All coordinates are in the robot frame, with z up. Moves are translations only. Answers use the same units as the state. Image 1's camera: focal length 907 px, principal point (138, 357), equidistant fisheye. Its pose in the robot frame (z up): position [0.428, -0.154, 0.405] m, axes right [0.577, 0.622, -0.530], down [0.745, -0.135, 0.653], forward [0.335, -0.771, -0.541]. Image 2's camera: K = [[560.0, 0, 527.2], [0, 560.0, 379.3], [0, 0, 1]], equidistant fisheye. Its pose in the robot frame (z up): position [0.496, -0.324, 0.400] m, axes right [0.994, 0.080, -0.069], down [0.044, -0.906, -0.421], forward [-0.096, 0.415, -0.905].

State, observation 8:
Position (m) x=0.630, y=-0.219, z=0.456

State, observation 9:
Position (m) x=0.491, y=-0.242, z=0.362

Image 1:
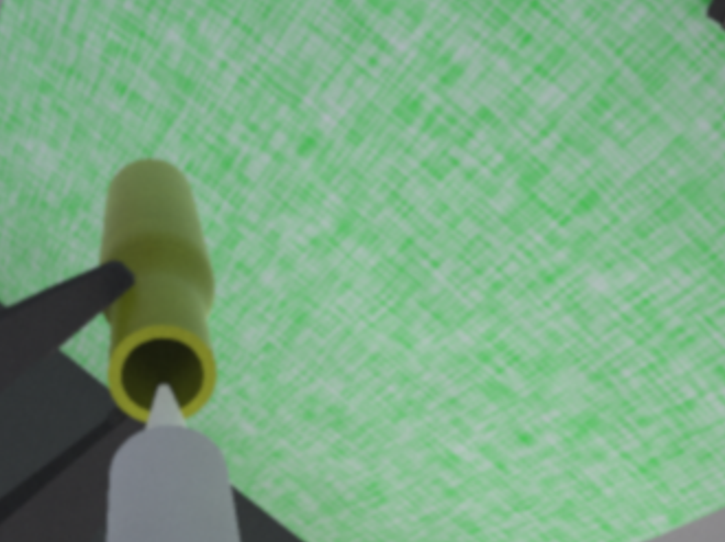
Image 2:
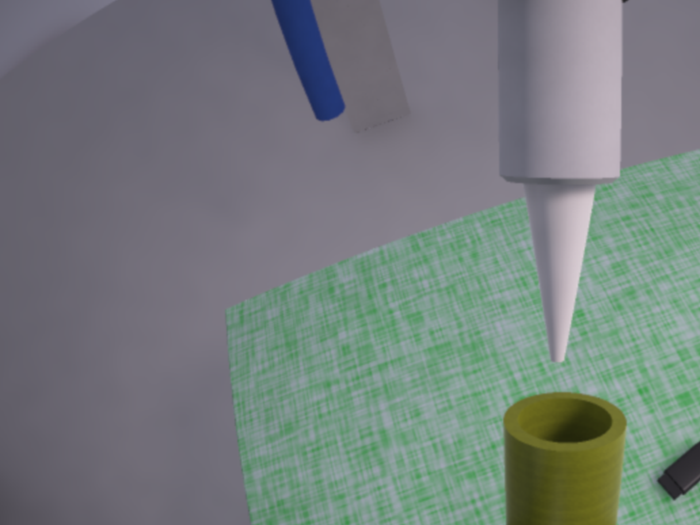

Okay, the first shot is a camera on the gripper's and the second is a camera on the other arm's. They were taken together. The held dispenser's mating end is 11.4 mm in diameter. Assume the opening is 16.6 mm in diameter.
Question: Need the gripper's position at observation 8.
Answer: x=0.630, y=-0.219, z=0.456

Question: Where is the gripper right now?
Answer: x=0.491, y=-0.242, z=0.362

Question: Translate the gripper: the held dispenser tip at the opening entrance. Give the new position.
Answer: x=0.493, y=-0.250, z=0.355
